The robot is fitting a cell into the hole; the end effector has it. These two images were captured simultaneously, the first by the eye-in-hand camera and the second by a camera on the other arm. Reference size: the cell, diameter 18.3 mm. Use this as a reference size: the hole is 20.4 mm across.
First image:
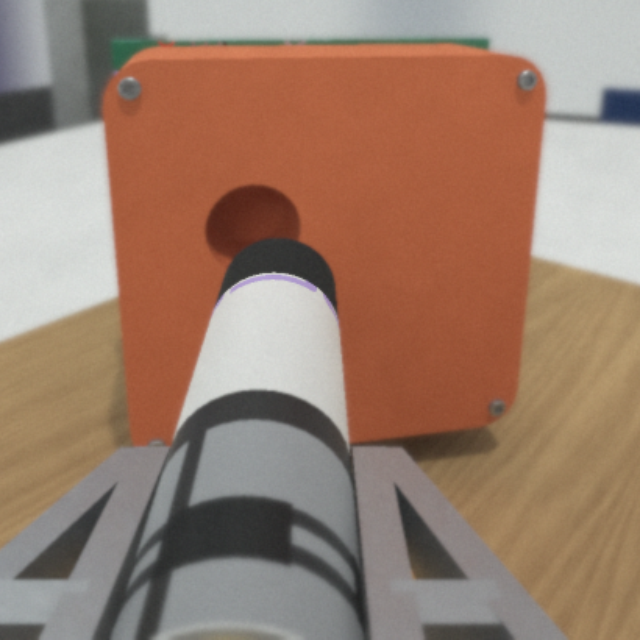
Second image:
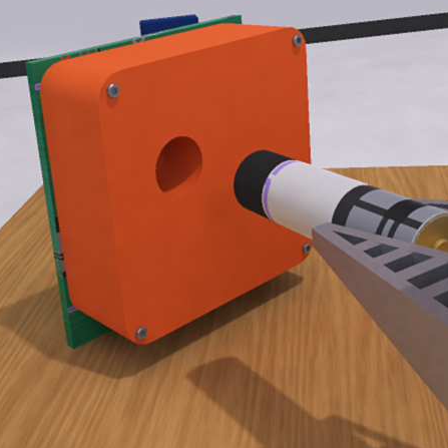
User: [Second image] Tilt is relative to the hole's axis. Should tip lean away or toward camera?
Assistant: toward
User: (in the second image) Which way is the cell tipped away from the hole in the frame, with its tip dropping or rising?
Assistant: rising
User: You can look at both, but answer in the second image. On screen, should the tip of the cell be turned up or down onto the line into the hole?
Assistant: down
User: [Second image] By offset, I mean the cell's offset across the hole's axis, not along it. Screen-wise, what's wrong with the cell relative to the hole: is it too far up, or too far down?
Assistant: It's too far up on the screen.
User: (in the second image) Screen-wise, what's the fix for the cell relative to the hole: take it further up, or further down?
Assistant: Take it further down on the screen.
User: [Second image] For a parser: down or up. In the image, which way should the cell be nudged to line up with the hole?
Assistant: down
